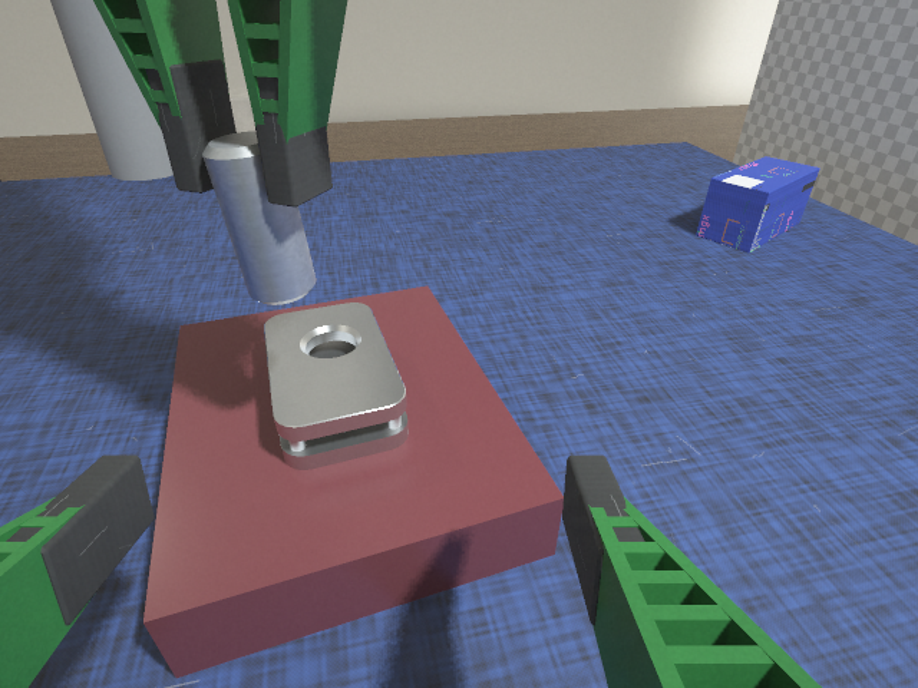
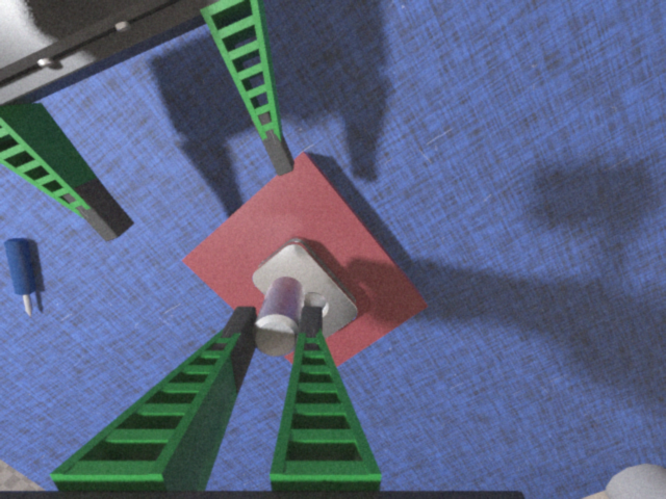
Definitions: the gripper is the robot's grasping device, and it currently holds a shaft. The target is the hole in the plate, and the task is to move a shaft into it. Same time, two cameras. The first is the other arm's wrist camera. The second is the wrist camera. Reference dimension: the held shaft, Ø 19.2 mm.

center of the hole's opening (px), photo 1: [330, 340]
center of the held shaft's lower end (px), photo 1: [284, 291]
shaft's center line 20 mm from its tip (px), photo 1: [265, 226]
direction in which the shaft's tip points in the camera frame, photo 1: [0.06, 0.81, 0.58]
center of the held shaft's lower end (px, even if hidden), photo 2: [286, 291]
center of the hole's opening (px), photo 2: [312, 306]
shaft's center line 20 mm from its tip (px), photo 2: [282, 310]
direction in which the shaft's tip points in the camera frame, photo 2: [-0.06, -0.28, 0.96]
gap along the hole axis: 40 mm
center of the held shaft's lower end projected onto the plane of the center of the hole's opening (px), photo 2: [296, 263]
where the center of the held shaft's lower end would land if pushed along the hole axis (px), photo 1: [305, 397]
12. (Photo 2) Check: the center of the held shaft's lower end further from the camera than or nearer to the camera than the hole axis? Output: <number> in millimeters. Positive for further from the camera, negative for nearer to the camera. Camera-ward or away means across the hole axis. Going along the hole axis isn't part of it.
-29
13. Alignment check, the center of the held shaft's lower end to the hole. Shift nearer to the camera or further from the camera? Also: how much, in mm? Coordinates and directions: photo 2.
further, 29 mm
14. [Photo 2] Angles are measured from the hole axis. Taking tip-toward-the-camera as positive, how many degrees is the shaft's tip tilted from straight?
-3 degrees
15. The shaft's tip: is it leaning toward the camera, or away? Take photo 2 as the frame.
away
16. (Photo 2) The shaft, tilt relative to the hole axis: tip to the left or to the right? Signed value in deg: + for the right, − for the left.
-3
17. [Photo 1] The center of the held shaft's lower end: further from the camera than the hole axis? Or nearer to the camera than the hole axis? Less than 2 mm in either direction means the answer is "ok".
nearer
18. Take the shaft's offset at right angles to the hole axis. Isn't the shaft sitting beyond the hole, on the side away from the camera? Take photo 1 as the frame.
No
